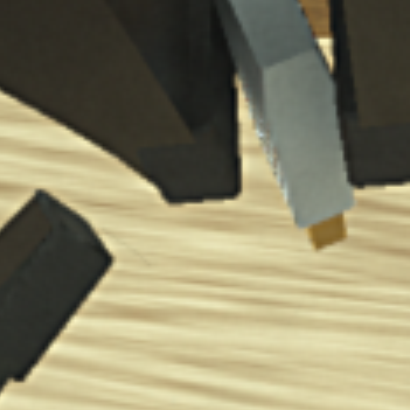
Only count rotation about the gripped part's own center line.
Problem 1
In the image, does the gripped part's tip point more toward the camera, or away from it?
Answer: Away

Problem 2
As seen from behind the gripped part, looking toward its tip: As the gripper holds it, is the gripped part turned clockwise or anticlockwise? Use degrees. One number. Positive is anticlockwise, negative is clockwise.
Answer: 19
